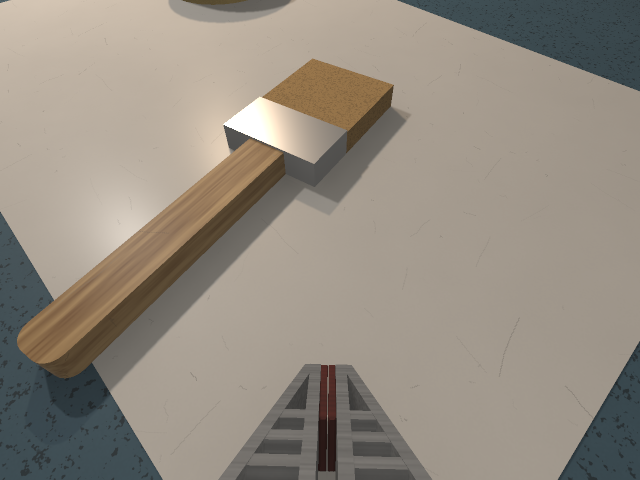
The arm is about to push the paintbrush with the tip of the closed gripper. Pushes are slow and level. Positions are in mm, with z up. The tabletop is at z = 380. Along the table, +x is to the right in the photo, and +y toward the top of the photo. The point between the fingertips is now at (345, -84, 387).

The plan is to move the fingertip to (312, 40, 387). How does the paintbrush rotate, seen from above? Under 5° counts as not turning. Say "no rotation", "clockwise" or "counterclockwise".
clockwise

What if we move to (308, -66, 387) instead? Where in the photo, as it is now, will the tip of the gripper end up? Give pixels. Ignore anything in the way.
(209, 328)

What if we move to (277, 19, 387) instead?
(171, 150)

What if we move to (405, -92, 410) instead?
(602, 389)
